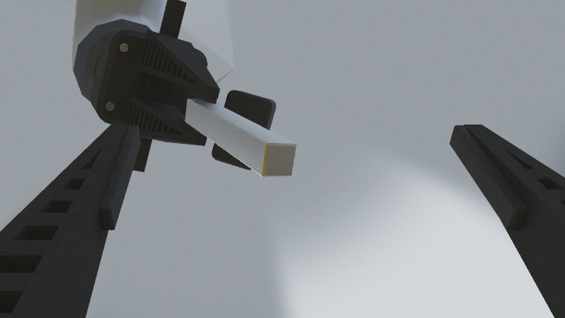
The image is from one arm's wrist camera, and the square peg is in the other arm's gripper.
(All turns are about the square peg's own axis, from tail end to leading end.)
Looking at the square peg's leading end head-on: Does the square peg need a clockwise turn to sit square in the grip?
yes
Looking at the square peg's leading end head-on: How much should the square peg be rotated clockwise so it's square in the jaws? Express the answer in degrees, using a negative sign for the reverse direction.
10
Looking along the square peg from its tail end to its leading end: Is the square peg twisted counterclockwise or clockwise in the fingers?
clockwise
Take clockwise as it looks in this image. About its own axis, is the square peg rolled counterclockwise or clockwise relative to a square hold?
counterclockwise
